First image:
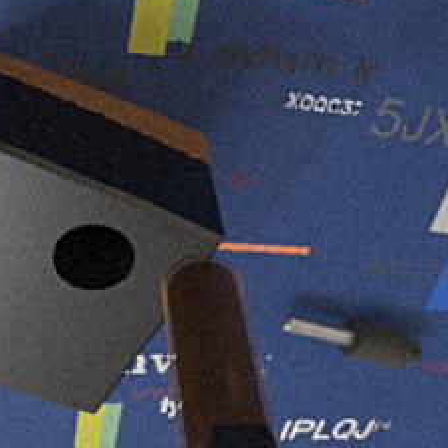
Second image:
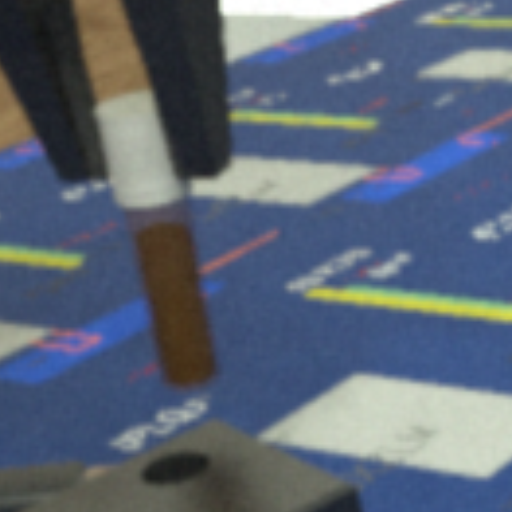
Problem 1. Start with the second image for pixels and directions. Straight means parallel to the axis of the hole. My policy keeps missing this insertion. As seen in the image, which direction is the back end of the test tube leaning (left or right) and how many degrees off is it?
Right, 3 degrees
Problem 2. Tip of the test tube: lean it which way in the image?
Right
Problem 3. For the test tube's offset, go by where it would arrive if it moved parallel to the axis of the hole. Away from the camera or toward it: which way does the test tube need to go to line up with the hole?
toward
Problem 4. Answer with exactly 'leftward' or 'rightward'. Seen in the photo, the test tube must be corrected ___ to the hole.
leftward
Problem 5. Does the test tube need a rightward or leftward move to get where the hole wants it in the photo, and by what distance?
Leftward, 6 mm
